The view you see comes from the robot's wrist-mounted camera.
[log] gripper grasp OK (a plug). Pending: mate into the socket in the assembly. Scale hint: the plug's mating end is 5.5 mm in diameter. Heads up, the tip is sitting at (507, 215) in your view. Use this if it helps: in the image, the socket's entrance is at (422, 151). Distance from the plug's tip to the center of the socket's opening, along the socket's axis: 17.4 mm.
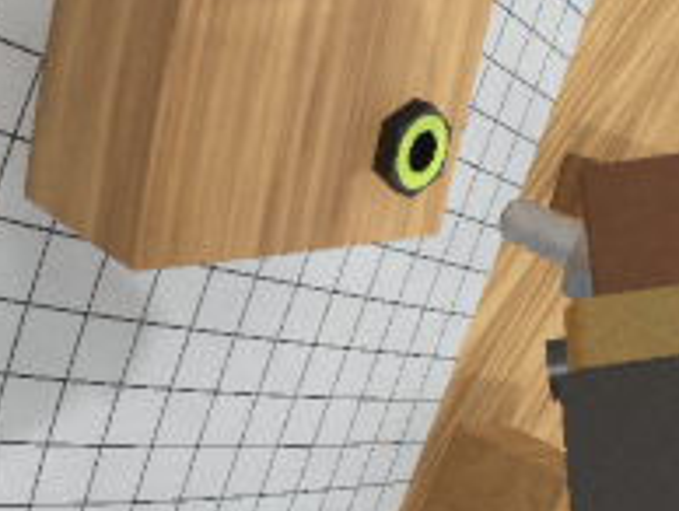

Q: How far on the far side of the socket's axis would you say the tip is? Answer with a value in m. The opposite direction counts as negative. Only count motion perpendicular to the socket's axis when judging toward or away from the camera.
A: -0.0035

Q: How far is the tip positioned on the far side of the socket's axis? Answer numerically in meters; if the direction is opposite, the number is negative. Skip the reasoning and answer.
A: -0.0035

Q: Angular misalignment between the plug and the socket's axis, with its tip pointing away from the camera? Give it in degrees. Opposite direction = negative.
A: -6

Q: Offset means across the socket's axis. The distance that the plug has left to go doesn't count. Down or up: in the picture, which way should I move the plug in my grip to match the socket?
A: up

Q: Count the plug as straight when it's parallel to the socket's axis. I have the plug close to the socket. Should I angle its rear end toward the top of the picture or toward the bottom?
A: Top

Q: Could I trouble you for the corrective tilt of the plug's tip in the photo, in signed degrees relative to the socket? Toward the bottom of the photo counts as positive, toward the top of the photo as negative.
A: +5°

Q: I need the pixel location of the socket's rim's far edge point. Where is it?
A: (434, 156)

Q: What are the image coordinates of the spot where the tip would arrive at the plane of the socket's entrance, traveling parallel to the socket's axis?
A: (398, 173)
